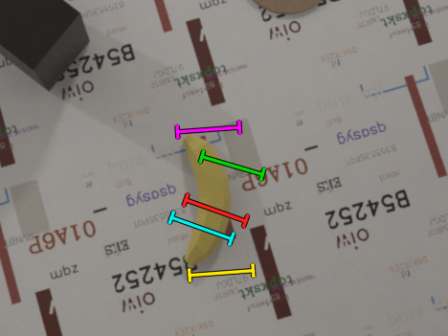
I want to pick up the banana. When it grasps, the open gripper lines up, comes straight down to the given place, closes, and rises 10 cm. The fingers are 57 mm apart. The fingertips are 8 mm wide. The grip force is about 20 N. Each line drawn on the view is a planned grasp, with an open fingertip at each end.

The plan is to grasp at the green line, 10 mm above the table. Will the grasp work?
No.
